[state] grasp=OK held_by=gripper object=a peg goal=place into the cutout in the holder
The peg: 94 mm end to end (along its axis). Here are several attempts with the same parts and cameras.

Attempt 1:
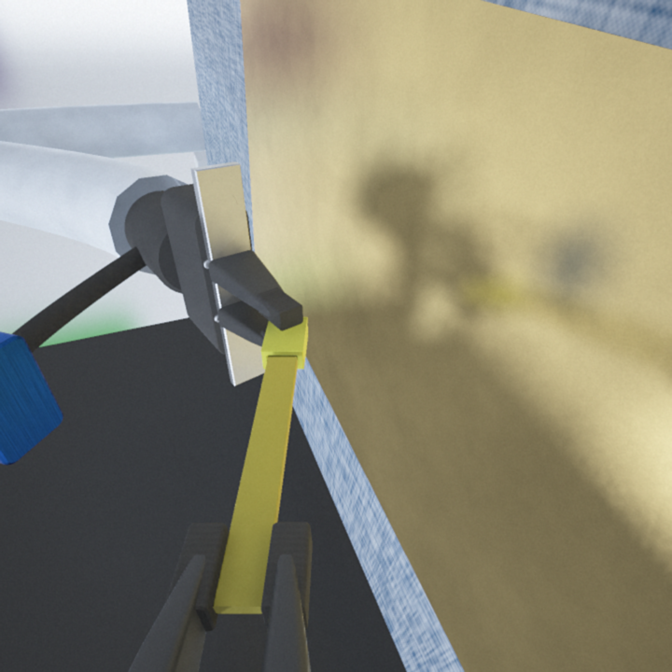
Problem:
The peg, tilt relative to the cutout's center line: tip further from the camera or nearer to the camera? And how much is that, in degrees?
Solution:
nearer, 3 deg
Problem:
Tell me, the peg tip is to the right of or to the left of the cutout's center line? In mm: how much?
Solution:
right, 0.1 mm
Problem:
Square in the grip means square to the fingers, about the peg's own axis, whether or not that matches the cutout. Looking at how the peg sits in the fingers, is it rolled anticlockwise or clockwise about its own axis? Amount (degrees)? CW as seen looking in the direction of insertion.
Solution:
0 deg
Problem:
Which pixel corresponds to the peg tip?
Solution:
(282, 361)
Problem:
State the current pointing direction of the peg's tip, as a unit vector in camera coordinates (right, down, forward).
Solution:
[0.02, -0.61, 0.79]

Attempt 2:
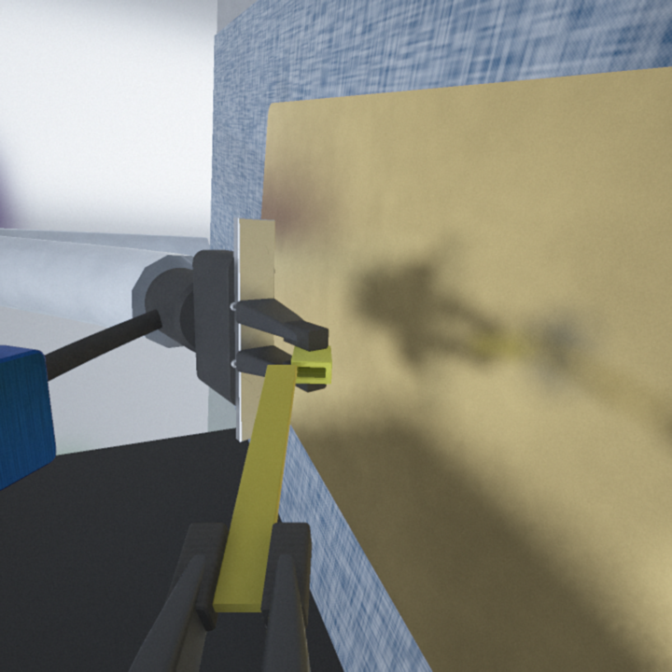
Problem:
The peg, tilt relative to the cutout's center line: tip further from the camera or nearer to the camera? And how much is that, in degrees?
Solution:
nearer, 20 deg
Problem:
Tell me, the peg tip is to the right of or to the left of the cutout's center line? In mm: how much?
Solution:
left, 12.7 mm
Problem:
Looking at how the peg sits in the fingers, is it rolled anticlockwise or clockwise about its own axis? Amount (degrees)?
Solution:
clockwise, 1 deg
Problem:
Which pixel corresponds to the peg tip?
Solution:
(282, 369)
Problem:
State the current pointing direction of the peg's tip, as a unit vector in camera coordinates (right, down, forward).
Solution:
[0.01, -0.56, 0.83]

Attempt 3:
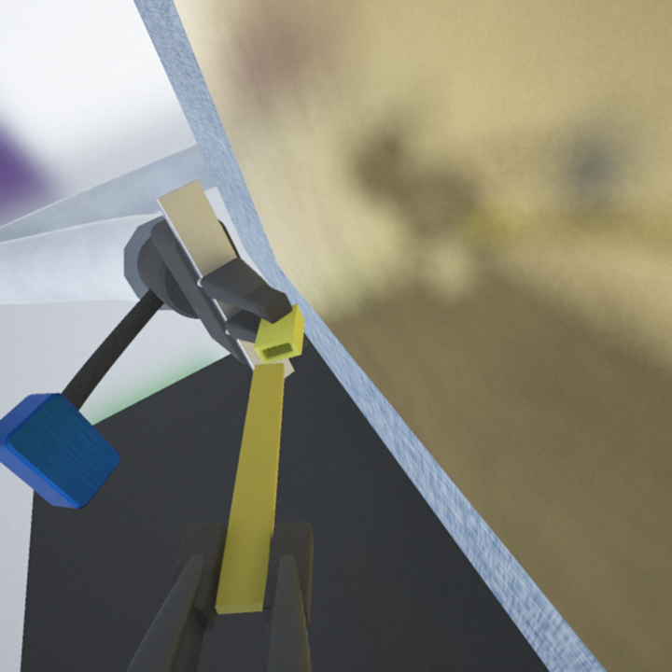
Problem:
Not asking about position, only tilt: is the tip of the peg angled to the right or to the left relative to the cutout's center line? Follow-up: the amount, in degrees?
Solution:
left, 3 deg
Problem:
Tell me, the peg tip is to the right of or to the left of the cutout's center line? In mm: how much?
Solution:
left, 2.0 mm
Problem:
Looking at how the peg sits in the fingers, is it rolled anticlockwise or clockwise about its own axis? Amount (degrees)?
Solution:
0 deg
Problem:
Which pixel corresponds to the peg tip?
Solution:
(269, 367)
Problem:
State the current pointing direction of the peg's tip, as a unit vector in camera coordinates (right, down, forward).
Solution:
[-0.06, -0.57, 0.82]

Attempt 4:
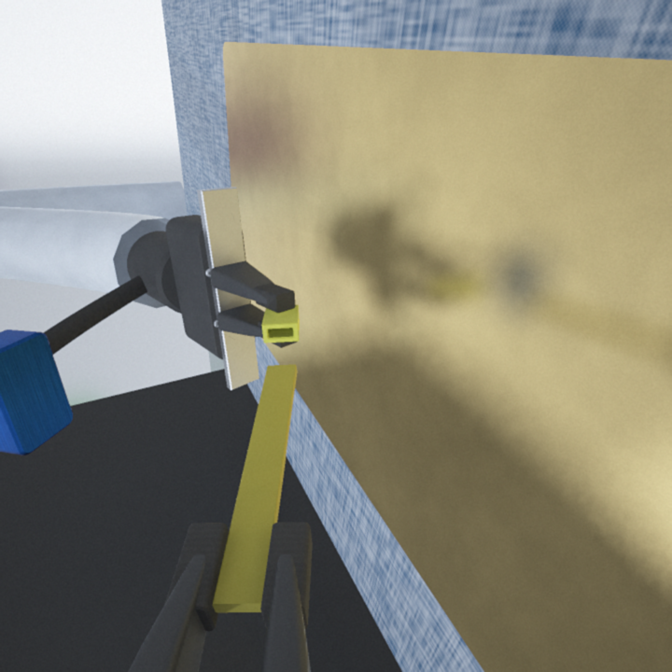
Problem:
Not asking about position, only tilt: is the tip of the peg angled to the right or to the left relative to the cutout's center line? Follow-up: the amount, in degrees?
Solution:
right, 3 deg
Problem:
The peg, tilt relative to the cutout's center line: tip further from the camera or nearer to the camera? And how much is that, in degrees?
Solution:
nearer, 11 deg
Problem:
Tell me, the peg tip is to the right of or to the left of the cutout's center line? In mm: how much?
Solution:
right, 2.5 mm
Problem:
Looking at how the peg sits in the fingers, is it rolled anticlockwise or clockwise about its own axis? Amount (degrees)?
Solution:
anticlockwise, 1 deg
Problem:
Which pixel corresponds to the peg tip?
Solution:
(282, 369)
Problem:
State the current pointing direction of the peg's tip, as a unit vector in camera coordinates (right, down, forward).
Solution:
[0.01, -0.56, 0.83]
